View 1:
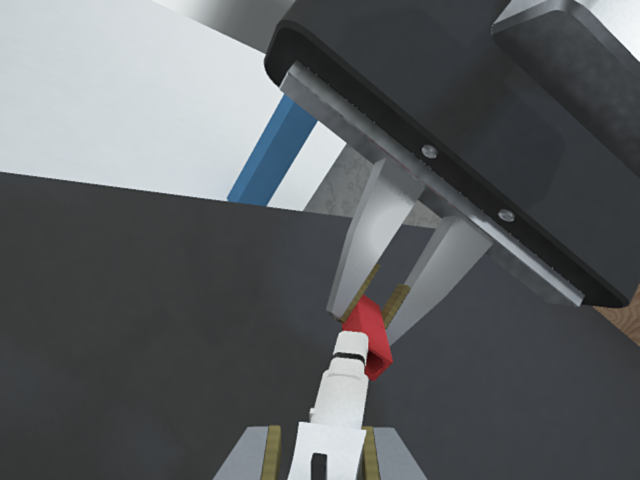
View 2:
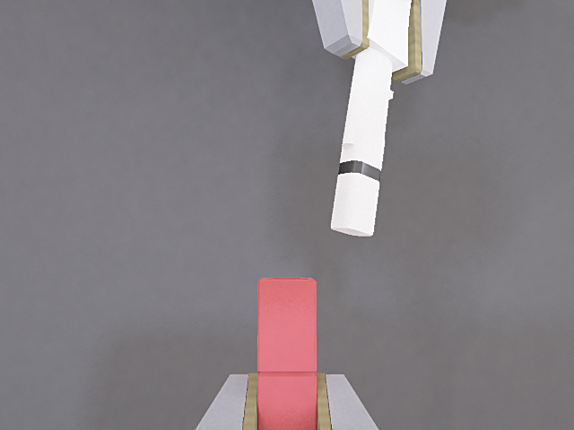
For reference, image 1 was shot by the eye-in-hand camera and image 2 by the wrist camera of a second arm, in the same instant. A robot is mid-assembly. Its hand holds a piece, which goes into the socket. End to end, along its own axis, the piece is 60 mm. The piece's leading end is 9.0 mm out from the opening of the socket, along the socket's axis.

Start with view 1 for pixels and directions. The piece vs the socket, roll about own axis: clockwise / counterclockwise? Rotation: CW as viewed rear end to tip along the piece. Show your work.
Across its tip, its midline runs from (338, 339) to (368, 342)
Matched to the socket, that would run from (341, 331) to (364, 350)
So it's rolled about 37° counterclockwise
Answer: Counterclockwise

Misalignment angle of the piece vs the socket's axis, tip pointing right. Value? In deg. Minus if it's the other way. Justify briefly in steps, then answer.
Tip at (353, 341)
30 mm back along its center line: (336, 420)
If it were straight, that would be at (362, 427)
The difference has a component of 25.0 px left
At about 5.17 px/mm, that's 25.0 / 5.17 = 4.8 mm
Its rear end leans asin(4.8 / 30) = 9° that way, so its tip points right
Answer: 9

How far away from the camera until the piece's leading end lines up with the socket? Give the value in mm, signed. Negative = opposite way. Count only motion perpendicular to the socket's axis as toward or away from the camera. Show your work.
View 1: tip at (353, 341), socket at (368, 362)
View 2: tip at (351, 232), socket at (286, 278)
Let g be the gap along the axis, d the offset away from view 1's camera, and s the offset to the right in view 1
s ≈ -3.4 mm
In view 1 it looks -5.7 mm out along the axis: 0.58 g + 0.81 d + 0.02 s = -5.7
In view 2 it looks 8.6 mm out along the axis: 1.0 g + 0.04 d - 0.04 s = 8.6
Solving: g = 9.0 mm, d = -13.4 mm
Answer: 13.4

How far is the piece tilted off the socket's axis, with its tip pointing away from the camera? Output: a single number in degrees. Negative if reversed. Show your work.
Tip at (353, 341)
30 mm back along its center line: (336, 420)
If it were straight, that would be at (362, 427)
The difference has a component of 8.4 px towards the camera
At about 4.13 px/mm, that's 8.4 / 4.13 = 2.0 mm
Its rear end leans asin(2.0 / 30) = 4° that way, so its tip points away from the camera
Answer: 4

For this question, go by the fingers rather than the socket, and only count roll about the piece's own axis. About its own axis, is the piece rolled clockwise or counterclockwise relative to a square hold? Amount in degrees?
0°

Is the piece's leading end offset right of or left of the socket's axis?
Left

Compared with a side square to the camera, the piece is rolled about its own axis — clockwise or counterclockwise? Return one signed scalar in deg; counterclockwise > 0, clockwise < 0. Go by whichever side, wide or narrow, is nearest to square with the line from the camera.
9
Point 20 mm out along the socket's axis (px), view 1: (376, 412)
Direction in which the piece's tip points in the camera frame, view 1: [0.17, -0.30, 0.94]
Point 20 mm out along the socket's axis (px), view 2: (286, 180)
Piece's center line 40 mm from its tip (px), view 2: (377, 39)
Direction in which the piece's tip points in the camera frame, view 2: [-0.16, 0.97, -0.17]
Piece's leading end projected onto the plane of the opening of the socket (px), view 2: (352, 280)
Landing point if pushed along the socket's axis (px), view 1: (351, 322)

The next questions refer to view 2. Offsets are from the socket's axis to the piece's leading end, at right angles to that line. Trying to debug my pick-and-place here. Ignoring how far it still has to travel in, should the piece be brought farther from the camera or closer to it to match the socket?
Farther

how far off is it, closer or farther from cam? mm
closer, 5.9 mm
